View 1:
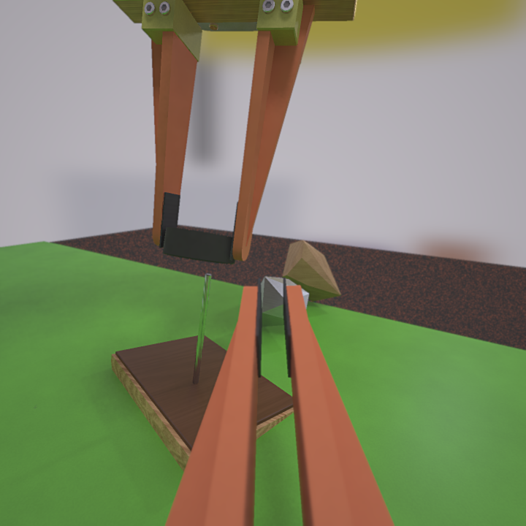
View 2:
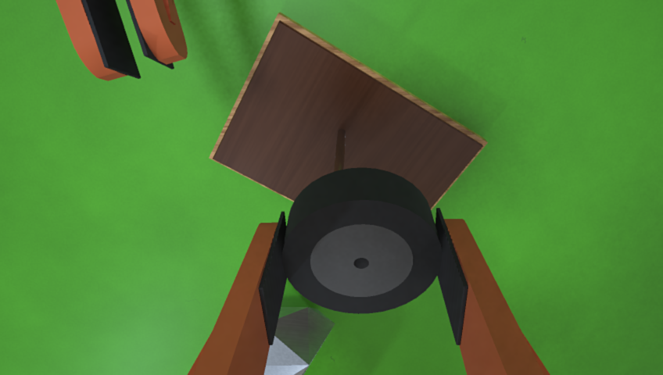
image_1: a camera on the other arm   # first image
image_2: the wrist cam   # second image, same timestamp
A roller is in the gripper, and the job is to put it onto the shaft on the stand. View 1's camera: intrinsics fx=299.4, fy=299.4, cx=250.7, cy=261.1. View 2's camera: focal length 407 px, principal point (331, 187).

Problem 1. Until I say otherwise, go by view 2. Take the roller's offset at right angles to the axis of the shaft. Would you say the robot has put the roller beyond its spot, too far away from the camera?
Yes
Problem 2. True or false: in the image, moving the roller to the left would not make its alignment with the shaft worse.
True
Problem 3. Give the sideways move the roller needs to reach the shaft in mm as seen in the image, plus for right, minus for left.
-6.9 mm
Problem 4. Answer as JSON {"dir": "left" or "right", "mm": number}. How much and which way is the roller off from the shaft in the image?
{"dir": "right", "mm": 6.9}
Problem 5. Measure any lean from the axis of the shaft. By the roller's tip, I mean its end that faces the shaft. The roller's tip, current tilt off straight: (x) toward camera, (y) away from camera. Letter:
x
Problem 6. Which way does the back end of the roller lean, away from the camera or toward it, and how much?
Away from the camera, 7 degrees.
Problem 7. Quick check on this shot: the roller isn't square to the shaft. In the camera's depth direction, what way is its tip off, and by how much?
Toward the camera, 7°
